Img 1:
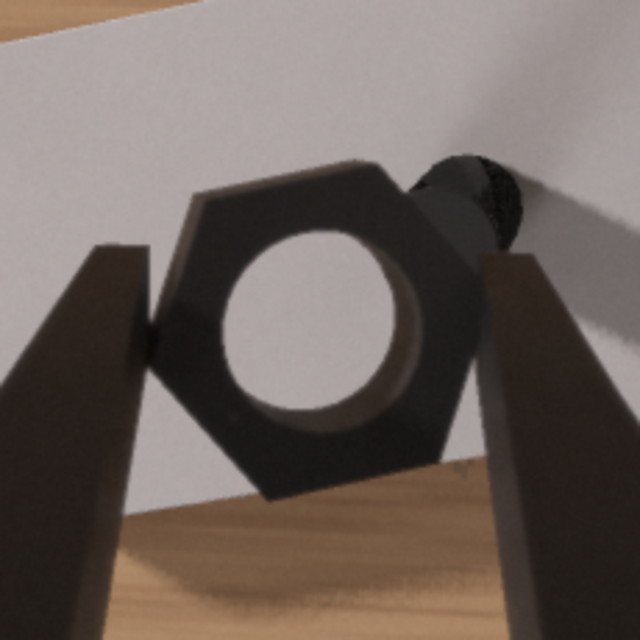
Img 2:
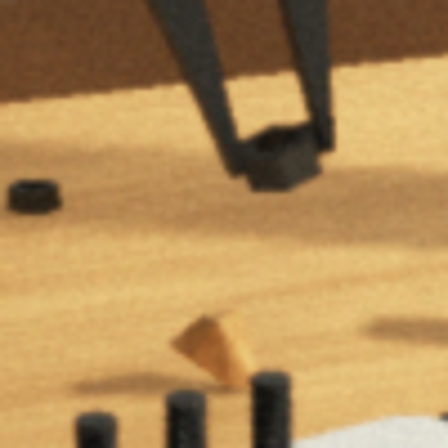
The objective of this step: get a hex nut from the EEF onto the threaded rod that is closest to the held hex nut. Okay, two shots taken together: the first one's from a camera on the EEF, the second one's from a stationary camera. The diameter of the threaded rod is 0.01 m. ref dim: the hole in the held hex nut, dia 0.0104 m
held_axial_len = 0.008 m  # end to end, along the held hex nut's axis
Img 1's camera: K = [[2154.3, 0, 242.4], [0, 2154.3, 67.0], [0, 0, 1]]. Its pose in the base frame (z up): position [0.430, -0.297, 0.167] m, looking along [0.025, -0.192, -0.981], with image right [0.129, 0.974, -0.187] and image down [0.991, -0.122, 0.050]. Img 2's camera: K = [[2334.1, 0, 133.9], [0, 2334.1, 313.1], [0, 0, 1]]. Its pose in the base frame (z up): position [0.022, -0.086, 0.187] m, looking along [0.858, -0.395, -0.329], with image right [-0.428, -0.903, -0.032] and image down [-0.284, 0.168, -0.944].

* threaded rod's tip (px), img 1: [438, 248]
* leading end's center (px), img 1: [302, 316]
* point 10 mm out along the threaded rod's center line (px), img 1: [424, 267]
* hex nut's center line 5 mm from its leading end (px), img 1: [314, 325]
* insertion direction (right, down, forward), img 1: [0.19, -0.05, 0.98]
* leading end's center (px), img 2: [285, 174]
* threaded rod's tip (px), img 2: [271, 376]
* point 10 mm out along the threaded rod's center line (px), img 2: [270, 334]
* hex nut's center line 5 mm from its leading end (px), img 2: [279, 154]
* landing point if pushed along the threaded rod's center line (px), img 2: [287, 378]
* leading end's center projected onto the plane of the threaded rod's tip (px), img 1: [399, 217]
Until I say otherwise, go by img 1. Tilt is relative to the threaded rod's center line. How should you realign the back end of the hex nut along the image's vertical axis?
Tilt it down
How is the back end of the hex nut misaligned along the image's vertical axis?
Tilted up
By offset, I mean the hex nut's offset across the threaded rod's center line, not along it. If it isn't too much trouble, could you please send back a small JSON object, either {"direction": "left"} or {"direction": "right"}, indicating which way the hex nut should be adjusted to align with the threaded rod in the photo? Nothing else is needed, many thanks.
{"direction": "right"}
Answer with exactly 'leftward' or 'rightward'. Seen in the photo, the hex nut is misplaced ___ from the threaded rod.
leftward
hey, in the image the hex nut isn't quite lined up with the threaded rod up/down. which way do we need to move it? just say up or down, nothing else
down
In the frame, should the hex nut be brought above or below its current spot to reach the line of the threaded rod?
Below
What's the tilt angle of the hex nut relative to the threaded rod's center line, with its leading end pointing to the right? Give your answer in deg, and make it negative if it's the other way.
-17
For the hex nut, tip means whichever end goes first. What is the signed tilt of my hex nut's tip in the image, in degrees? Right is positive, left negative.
-17°
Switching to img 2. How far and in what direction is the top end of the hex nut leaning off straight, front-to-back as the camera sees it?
10° toward the camera
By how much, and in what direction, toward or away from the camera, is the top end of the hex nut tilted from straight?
10° toward the camera
